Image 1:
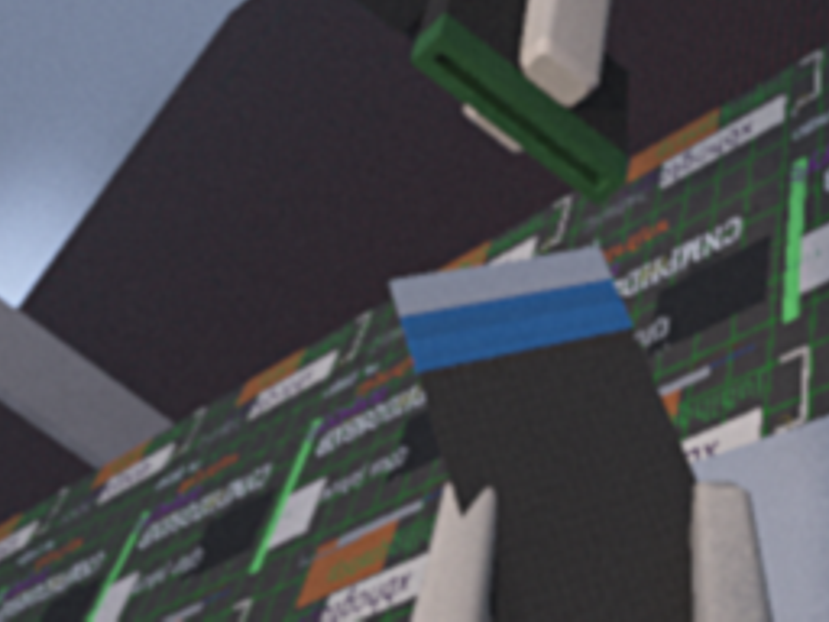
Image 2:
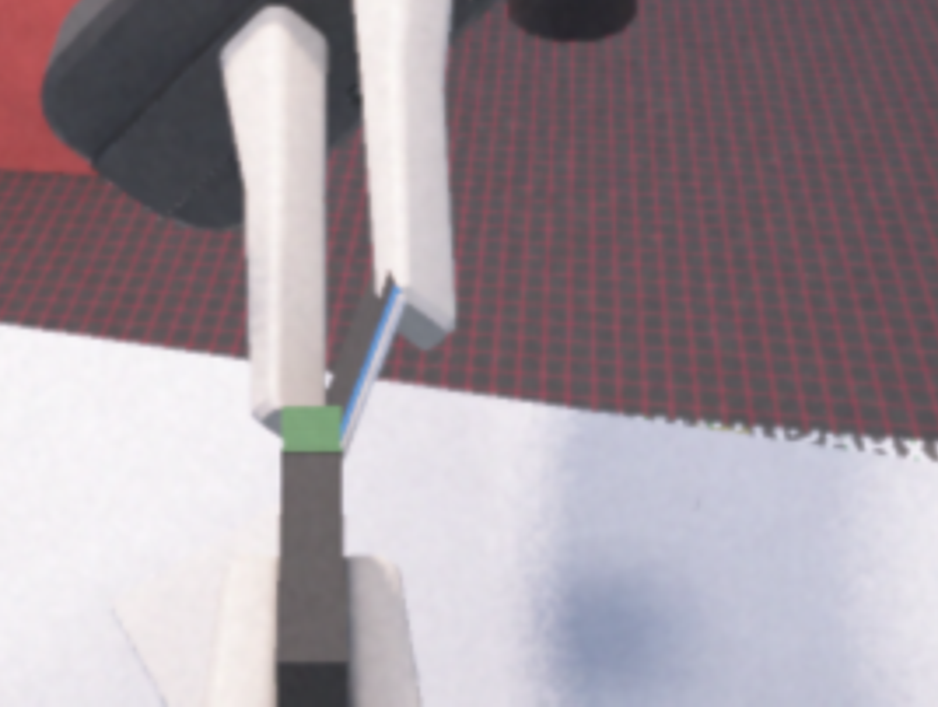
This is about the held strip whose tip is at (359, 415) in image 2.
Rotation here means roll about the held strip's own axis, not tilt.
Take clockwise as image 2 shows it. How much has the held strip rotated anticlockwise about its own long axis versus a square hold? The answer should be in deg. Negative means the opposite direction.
+25

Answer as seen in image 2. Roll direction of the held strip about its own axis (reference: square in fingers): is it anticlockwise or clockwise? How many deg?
25° anticlockwise

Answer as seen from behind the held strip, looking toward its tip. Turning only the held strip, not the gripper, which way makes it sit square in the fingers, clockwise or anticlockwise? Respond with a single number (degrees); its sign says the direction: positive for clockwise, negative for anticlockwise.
-25
